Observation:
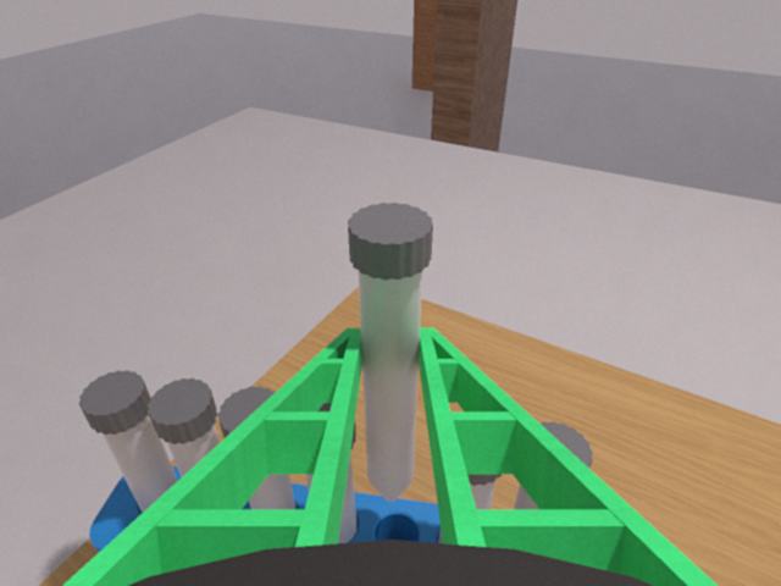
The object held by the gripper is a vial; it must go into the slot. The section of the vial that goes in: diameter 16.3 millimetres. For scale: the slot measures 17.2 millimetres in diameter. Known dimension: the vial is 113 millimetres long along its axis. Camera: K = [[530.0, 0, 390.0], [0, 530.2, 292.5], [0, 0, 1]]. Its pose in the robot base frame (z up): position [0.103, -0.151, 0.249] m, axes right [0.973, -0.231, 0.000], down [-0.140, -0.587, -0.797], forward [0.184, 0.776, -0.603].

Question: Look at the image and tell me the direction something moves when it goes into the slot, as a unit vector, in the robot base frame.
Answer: [0.00, 0.00, -1.00]

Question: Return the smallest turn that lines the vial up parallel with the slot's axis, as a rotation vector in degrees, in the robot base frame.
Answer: [1, 0, 0]

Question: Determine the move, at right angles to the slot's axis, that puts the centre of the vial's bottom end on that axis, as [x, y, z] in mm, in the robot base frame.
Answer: [1.8, -3.1, 0.0]

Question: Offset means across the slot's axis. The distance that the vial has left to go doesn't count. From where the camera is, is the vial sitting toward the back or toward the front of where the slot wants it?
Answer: back

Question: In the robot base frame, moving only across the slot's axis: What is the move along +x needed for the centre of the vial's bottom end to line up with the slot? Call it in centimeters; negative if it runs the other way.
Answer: +0.2

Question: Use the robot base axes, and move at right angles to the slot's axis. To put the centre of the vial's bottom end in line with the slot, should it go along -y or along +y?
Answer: -y

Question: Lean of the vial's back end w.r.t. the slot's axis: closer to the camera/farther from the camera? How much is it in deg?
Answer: farther, 1°

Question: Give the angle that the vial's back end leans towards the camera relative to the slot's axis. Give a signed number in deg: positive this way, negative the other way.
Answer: -1

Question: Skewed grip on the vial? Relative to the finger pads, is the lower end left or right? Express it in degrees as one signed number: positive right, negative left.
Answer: 0
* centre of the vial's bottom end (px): (390, 496)
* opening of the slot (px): (397, 533)
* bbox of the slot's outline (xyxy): [374, 512, 419, 555]
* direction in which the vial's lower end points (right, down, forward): [0.00, 0.80, 0.60]
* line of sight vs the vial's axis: 32°
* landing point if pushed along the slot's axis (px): (390, 526)
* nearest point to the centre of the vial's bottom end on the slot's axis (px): (397, 503)
